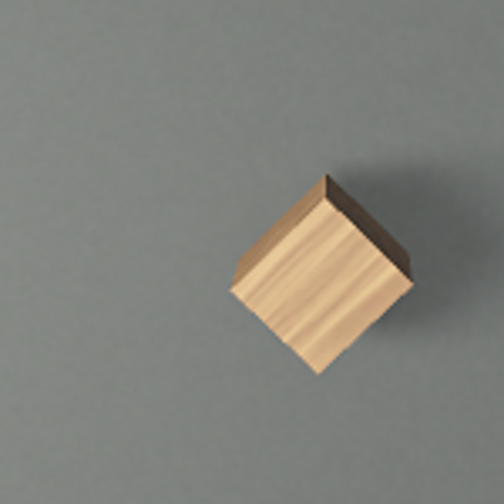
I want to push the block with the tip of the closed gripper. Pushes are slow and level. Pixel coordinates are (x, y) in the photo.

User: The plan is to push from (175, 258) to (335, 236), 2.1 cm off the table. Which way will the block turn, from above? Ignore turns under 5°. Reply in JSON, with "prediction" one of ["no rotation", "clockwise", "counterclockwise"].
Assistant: {"prediction": "clockwise"}

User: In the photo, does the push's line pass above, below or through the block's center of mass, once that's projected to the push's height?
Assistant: Above it

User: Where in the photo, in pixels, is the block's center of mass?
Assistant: (322, 270)

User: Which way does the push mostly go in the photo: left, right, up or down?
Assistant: right
